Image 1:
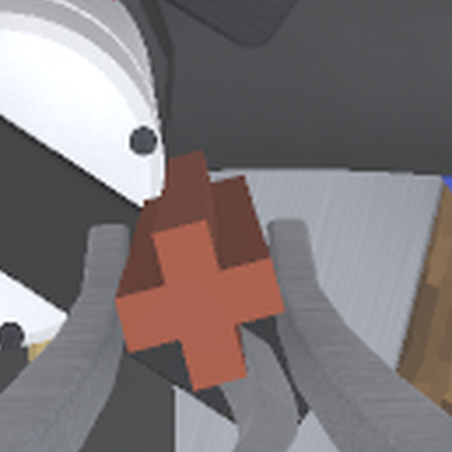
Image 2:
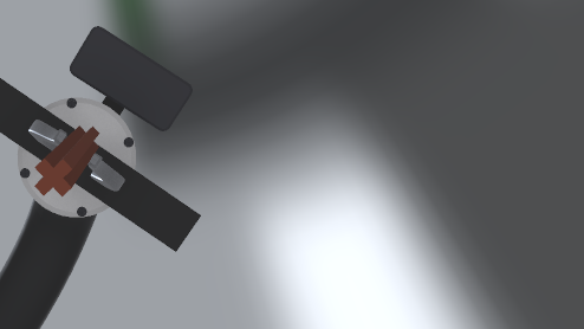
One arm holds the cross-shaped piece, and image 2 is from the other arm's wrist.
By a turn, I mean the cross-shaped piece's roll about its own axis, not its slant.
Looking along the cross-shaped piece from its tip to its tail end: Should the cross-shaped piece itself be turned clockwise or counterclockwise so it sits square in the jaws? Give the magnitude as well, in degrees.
counterclockwise, 13.0°

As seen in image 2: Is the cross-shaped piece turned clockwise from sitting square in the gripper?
yes
